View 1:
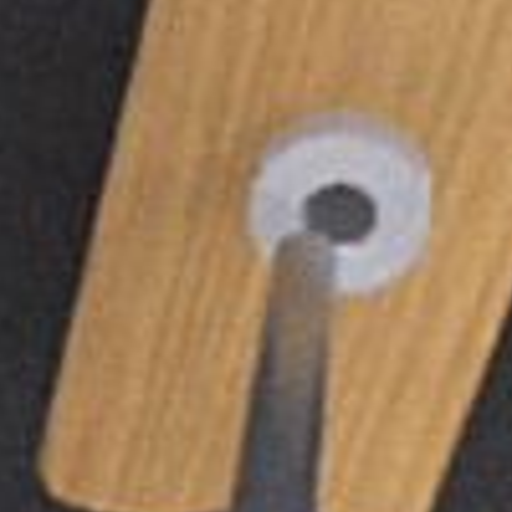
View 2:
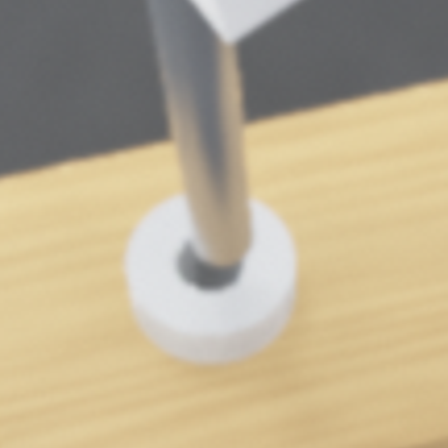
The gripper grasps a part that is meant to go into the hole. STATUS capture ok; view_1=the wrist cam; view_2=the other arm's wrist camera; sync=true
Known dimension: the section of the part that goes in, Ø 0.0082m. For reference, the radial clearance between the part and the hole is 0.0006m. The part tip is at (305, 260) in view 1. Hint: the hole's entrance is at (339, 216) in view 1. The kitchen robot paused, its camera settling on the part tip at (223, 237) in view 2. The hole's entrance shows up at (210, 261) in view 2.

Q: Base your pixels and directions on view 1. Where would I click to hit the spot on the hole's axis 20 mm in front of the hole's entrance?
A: (332, 301)

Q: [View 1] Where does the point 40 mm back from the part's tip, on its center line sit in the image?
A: (280, 453)

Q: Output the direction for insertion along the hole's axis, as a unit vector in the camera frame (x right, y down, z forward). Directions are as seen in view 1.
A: [-0.04, -0.46, 0.89]

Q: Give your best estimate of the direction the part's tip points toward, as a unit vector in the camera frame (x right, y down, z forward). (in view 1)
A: [-0.04, -0.41, 0.91]

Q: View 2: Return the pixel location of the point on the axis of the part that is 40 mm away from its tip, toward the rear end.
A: (194, 34)

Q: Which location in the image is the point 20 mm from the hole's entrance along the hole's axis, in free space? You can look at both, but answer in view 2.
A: (203, 174)

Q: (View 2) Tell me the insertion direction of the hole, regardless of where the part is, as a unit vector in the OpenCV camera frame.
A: [0.00, 0.38, 0.92]

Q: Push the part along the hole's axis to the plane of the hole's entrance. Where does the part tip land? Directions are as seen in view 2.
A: (226, 279)

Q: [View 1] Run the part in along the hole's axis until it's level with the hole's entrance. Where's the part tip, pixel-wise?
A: (311, 218)

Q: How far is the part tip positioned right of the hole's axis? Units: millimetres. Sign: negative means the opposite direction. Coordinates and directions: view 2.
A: 2.0

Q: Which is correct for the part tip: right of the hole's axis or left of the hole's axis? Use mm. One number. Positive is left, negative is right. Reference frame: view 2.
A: -2.0

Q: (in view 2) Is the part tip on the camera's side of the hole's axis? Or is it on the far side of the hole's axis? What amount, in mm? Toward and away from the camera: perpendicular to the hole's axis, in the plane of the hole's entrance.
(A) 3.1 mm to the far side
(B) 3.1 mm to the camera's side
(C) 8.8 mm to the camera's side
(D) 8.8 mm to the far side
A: B

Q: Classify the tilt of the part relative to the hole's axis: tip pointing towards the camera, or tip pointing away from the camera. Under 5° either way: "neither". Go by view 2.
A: neither

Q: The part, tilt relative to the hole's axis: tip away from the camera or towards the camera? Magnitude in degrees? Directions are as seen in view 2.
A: Away, 1.2°

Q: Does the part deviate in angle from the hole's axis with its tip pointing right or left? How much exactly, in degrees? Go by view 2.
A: Right, 2.5°
